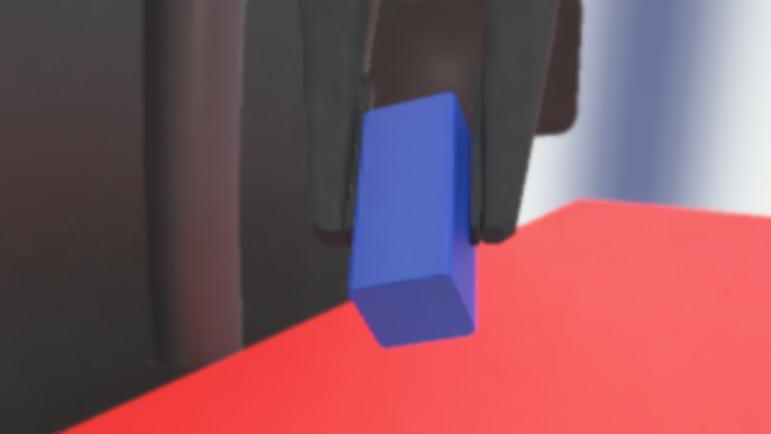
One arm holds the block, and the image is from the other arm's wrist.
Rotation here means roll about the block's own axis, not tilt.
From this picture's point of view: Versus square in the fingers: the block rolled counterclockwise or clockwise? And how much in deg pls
Counterclockwise, 14°
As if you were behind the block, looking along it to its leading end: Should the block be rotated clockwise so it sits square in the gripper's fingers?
No
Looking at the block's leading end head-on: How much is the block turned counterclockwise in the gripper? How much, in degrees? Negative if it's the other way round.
14
